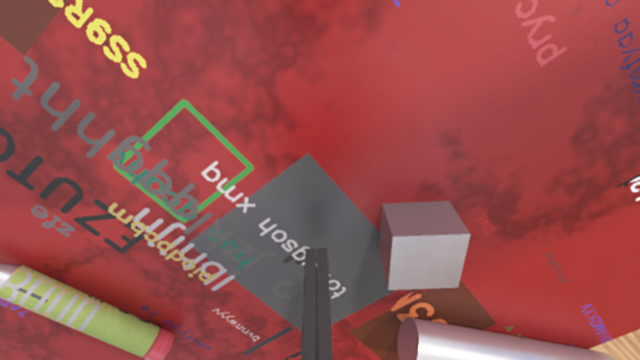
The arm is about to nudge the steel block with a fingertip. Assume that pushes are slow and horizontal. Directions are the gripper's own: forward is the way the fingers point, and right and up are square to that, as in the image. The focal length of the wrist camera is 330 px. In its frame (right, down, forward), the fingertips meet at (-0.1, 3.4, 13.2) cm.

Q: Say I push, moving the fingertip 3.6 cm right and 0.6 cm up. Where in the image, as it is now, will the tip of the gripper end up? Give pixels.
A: (408, 252)

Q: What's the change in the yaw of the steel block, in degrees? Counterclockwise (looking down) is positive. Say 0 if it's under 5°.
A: 0

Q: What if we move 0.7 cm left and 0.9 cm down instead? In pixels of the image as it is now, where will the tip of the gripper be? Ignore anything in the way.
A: (301, 281)
